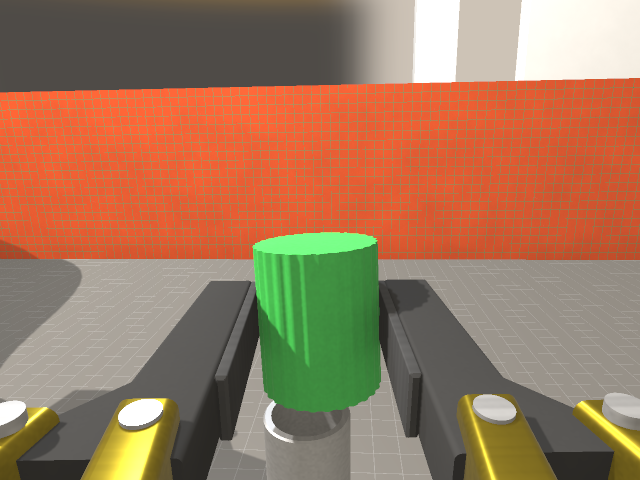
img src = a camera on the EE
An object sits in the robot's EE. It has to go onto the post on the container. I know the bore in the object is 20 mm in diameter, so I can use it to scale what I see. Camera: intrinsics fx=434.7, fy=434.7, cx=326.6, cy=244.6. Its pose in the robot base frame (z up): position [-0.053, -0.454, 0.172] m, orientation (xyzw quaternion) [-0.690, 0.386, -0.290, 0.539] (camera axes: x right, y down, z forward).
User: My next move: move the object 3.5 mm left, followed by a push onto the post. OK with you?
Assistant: Not yet. Tilt the object's top 4° closer to the camera, pivoting on its leading end. Then make that move, and guide it straight on.
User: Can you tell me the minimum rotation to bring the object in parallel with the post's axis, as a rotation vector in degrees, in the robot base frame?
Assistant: [4, -3, 0]
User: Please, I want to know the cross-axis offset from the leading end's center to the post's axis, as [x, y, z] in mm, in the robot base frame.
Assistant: [-2.0, 2.9, 0.0]
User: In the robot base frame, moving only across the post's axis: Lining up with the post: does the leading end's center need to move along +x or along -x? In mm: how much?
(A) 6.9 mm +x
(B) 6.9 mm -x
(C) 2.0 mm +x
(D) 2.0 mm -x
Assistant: D
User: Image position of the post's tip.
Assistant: (307, 412)
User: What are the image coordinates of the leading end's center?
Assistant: (322, 379)
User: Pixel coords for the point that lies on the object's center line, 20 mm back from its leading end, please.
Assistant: (317, 291)
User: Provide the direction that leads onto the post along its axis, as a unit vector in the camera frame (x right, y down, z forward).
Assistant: [0.02, 0.97, 0.25]
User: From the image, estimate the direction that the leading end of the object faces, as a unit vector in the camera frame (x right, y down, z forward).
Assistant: [0.05, 0.98, 0.18]
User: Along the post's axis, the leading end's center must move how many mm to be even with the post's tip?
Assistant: 8.1 mm
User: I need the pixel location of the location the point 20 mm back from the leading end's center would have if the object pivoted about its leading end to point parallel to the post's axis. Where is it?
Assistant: (320, 293)
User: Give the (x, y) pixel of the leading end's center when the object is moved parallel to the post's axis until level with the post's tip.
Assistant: (322, 411)
